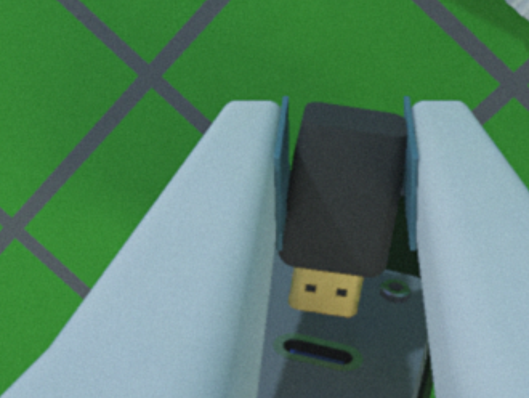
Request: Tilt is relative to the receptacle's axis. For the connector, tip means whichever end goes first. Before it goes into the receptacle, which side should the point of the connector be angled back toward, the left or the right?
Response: It should be angled back toward the right.
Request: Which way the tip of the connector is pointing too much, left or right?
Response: It points too much to the left.
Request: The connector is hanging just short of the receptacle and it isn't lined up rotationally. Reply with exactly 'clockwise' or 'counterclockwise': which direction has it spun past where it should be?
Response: counterclockwise
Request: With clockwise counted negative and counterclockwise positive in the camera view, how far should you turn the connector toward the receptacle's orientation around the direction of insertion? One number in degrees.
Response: -12°
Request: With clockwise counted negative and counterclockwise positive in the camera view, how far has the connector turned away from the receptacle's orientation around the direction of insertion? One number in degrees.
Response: +12°
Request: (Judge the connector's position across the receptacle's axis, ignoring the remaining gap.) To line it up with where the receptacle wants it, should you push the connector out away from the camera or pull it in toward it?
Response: Pull in
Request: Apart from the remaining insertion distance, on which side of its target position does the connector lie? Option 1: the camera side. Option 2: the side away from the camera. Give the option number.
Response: 2
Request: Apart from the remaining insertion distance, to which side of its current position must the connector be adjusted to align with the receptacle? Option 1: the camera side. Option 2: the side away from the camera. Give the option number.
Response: 1
